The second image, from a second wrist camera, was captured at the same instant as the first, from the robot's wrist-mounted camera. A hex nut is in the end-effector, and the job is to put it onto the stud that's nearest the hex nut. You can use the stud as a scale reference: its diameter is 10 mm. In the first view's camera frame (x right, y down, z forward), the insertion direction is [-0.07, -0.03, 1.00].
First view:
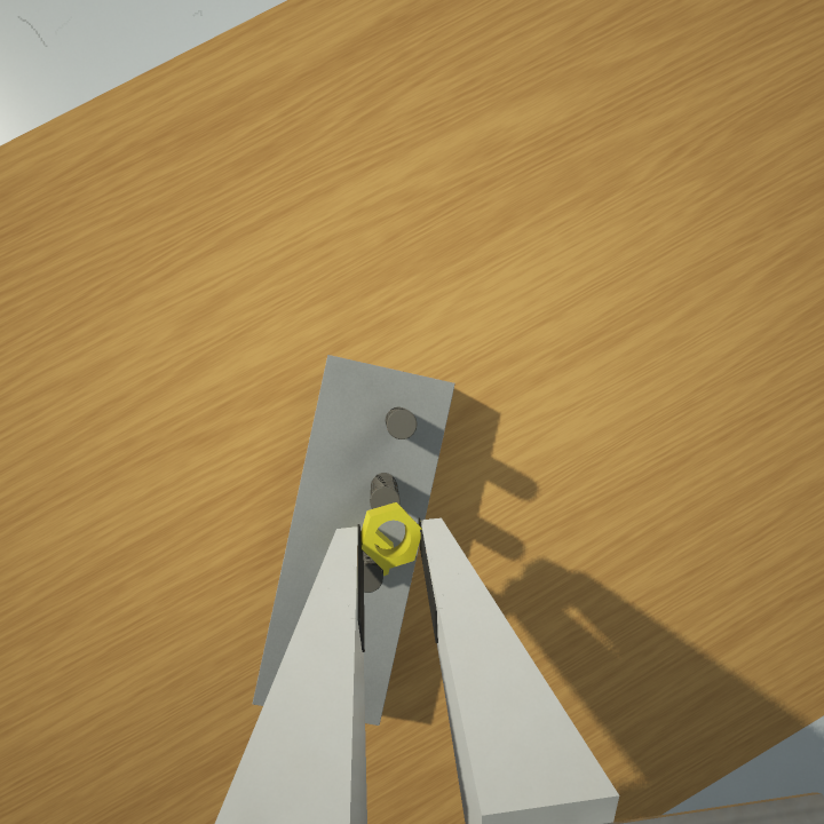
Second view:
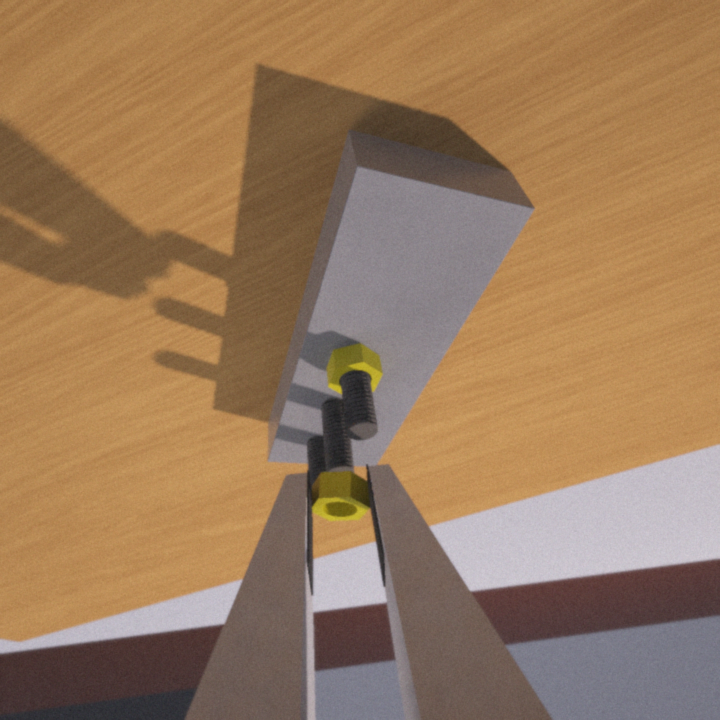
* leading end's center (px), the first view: [387, 531]
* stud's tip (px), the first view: [385, 501]
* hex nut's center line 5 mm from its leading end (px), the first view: [390, 535]
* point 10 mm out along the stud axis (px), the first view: [385, 509]
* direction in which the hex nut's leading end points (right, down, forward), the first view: [-0.21, -0.02, 0.98]
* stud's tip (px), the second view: [340, 473]
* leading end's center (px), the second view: [341, 483]
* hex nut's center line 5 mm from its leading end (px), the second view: [340, 498]
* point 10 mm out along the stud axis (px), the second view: [343, 501]
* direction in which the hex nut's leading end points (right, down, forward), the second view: [0.03, -0.75, 0.66]
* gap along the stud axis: 7.4 mm
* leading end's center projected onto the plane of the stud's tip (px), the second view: [339, 462]
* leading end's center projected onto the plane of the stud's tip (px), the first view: [387, 525]
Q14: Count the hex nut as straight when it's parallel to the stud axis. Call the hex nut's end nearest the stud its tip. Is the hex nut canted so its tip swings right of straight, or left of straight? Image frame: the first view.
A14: Left
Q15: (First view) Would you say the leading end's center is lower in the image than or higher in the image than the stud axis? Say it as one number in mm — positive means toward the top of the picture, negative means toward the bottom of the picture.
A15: -7.5
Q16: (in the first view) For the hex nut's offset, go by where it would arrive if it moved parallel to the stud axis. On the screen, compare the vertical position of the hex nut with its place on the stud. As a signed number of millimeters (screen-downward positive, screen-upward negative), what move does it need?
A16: -7.5 mm
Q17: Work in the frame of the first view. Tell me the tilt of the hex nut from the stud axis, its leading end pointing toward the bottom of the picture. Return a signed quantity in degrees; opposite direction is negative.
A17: 1
